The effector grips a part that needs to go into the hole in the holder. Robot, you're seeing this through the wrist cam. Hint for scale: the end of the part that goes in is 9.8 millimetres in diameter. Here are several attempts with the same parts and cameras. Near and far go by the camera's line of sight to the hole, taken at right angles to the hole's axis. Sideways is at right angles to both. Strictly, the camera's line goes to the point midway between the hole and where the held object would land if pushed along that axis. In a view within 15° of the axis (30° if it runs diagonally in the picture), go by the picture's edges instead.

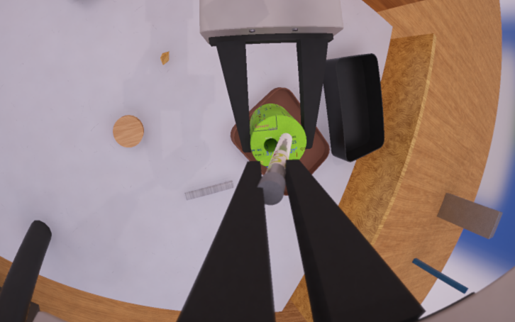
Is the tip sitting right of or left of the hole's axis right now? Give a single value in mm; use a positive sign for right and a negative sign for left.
+12.9

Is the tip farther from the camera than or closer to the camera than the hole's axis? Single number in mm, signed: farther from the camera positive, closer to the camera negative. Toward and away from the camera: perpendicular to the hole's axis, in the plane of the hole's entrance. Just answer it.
-1.6

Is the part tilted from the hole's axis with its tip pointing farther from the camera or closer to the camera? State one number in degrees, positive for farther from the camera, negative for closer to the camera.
+6
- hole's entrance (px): (271, 145)
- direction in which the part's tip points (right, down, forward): [0.22, -0.14, 0.97]

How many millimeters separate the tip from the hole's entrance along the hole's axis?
Unclear from this far: probably 0 to 16 mm. A closer look would help.

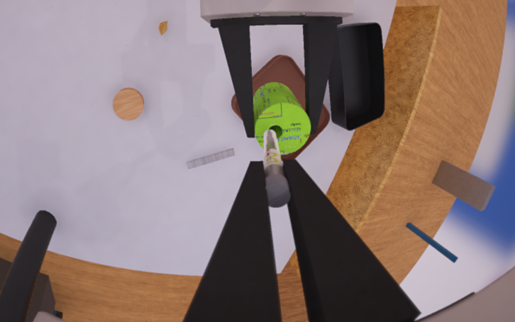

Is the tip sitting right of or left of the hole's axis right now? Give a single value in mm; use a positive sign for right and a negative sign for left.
-4.9

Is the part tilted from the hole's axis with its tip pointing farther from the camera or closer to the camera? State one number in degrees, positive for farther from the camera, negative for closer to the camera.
+9
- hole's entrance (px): (275, 132)
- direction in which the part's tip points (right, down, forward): [0.05, -0.18, 0.98]
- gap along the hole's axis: 4.8 mm
